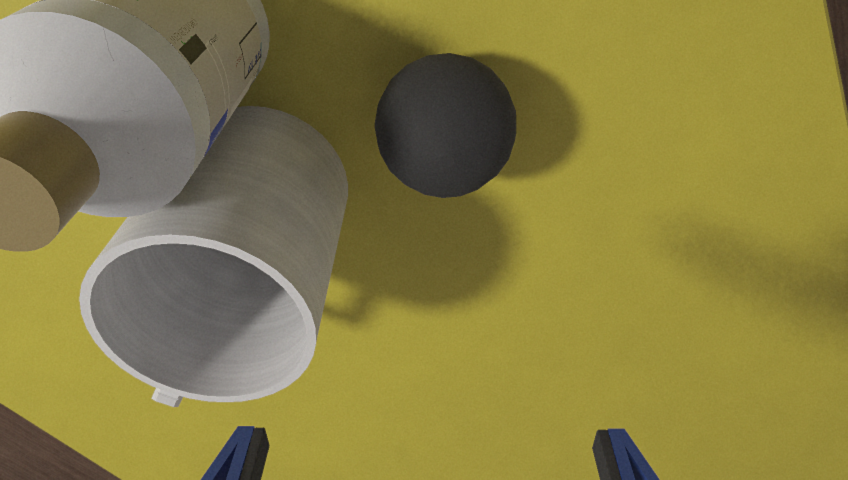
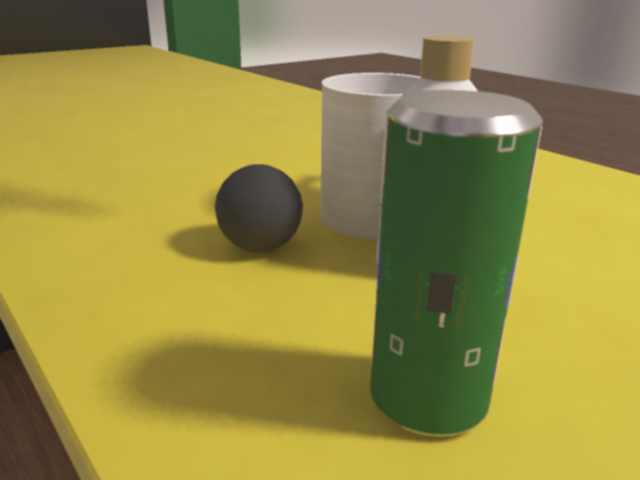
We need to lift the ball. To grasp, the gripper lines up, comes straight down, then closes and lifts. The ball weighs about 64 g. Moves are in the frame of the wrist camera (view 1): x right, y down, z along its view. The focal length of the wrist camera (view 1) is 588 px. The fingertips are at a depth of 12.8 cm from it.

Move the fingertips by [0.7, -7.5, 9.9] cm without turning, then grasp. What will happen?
It slips out of the fingers as they lift.
